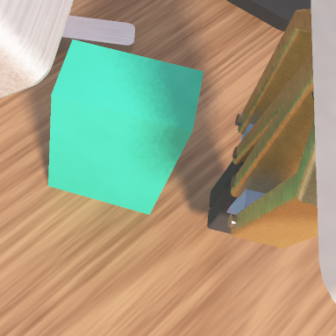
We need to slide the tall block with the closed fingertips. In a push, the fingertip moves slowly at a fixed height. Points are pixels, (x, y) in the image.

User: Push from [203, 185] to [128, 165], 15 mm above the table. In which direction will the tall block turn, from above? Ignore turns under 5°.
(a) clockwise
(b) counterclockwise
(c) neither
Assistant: c

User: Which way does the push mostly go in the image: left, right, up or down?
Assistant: left
